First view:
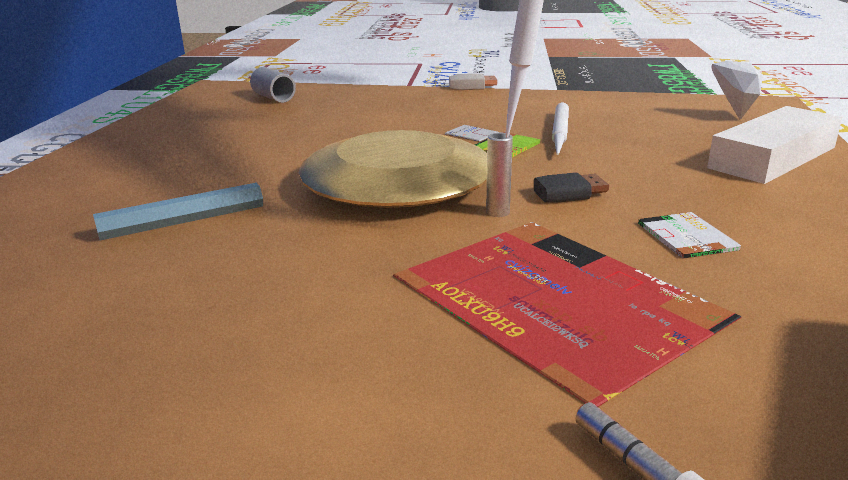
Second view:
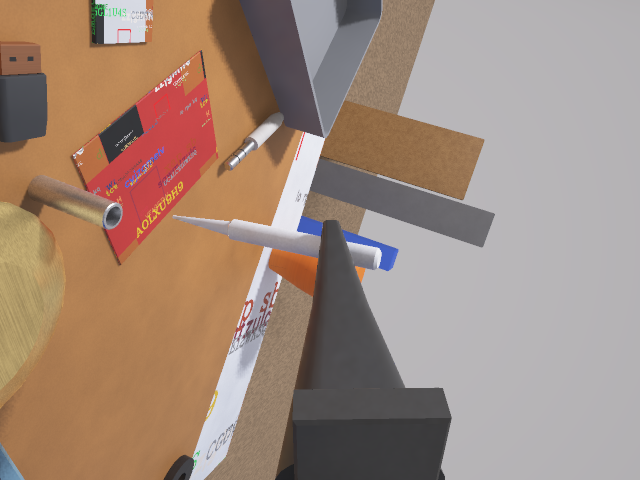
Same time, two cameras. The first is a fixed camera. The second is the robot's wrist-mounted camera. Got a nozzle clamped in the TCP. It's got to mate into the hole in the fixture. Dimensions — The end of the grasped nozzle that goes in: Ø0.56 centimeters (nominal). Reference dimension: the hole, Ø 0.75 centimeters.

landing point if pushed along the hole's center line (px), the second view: (157, 210)
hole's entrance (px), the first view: (500, 136)
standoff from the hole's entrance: 7.7 mm
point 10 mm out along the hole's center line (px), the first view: (500, 111)
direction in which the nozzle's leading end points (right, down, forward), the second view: [-0.94, -0.19, 0.29]
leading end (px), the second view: (173, 216)
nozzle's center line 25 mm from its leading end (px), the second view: (228, 228)
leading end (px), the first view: (506, 137)
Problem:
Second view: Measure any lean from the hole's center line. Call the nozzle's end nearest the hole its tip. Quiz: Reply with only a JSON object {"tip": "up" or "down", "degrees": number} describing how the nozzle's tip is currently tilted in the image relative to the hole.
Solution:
{"tip": "down", "degrees": 7.5}
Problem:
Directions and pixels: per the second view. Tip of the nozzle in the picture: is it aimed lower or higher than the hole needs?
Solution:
lower
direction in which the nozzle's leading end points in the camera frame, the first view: [-0.12, 0.90, 0.42]
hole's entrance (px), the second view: (113, 216)
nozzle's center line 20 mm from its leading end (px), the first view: (516, 82)
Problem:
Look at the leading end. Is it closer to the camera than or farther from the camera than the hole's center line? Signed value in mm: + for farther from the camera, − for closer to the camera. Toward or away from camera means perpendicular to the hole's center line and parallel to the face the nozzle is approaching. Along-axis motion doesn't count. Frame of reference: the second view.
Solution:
24.1
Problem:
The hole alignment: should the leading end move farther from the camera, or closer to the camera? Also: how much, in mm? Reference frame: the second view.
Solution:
24.1 mm closer
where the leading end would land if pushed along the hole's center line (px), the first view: (506, 157)
